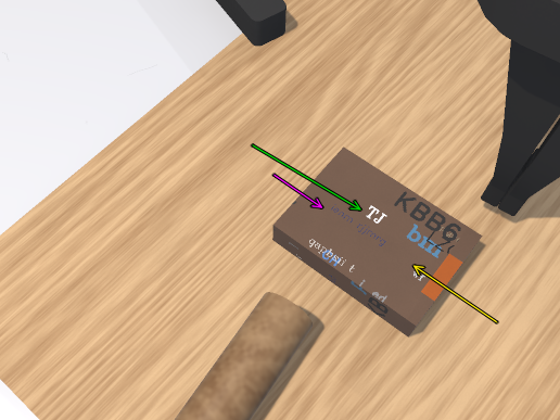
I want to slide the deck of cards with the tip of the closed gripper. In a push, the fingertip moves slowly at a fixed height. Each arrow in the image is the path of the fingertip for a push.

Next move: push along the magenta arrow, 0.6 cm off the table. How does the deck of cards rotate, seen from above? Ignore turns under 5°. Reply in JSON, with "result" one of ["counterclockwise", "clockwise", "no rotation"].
{"result": "no rotation"}
